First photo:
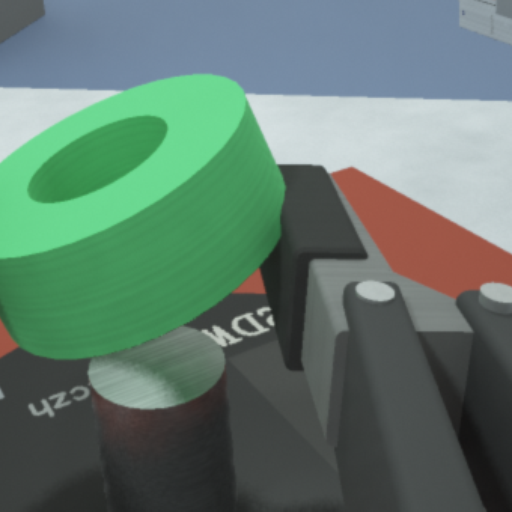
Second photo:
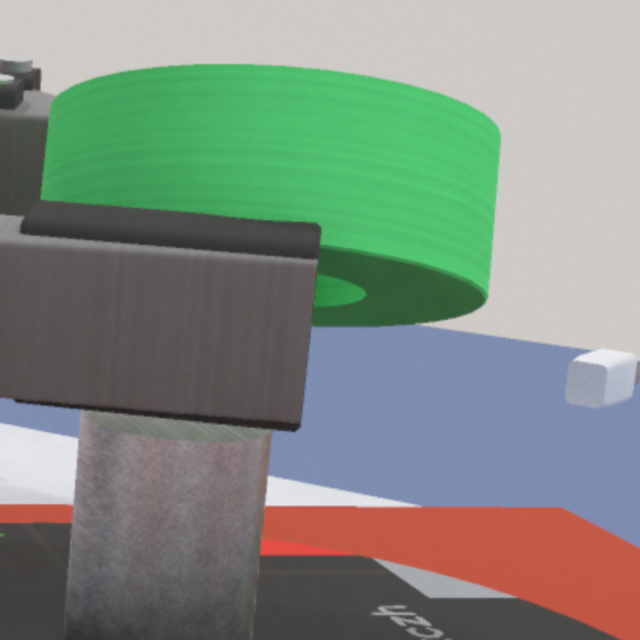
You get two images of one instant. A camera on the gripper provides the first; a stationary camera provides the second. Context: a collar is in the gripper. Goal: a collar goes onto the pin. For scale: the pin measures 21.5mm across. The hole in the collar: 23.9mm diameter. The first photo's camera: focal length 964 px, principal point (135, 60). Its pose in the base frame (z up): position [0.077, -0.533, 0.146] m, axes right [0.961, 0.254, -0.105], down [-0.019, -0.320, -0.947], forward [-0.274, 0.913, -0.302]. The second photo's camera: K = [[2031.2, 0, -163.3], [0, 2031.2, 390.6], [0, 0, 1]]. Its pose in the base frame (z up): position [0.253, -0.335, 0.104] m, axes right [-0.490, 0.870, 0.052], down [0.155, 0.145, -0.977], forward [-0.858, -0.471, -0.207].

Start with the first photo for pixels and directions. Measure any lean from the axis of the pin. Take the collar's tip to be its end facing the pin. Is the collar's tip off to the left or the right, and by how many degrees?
The right, 19°
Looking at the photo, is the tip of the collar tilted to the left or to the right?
To the right.
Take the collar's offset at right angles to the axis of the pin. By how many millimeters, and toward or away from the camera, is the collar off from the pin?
7.3 mm away from the camera.
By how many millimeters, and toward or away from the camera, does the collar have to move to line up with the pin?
7.3 mm toward the camera.
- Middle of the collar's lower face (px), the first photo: (145, 251)
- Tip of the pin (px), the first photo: (156, 363)
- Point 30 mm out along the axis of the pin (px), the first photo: (136, 190)
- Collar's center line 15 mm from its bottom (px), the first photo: (105, 173)
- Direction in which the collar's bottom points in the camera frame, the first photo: [0.42, 0.86, 0.29]
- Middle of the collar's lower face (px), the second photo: (255, 286)
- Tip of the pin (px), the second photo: (176, 419)
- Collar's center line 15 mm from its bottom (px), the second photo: (267, 154)
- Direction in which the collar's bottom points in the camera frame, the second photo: [-0.12, 0.99, -0.11]
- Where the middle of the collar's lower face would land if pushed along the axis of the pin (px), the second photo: (241, 426)
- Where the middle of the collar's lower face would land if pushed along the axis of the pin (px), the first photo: (155, 336)
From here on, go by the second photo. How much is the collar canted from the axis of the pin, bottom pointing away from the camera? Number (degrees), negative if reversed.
-19
